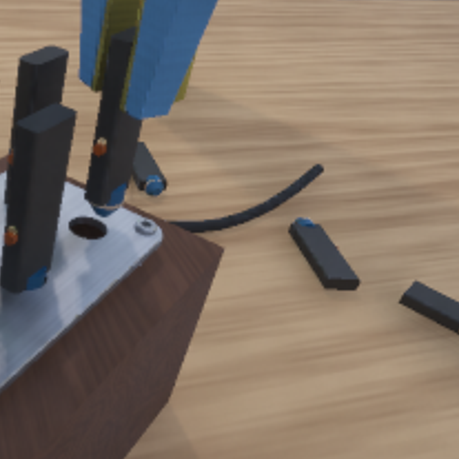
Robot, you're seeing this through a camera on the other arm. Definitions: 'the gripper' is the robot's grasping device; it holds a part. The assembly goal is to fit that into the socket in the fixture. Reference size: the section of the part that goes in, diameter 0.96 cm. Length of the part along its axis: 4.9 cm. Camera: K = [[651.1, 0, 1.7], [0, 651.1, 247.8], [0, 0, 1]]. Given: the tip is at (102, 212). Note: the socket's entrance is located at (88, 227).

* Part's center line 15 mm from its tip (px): (112, 163)
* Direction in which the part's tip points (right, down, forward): [-0.07, 0.82, 0.57]
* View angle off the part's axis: 59°
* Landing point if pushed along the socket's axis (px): (99, 225)
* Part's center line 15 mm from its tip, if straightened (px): (113, 164)

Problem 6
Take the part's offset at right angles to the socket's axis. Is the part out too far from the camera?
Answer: Yes

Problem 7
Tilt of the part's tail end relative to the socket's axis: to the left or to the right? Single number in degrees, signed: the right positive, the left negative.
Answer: -1

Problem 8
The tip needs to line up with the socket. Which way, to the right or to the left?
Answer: Left

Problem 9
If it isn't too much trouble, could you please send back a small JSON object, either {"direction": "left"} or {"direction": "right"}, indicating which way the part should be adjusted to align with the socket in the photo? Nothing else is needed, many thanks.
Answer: {"direction": "left"}
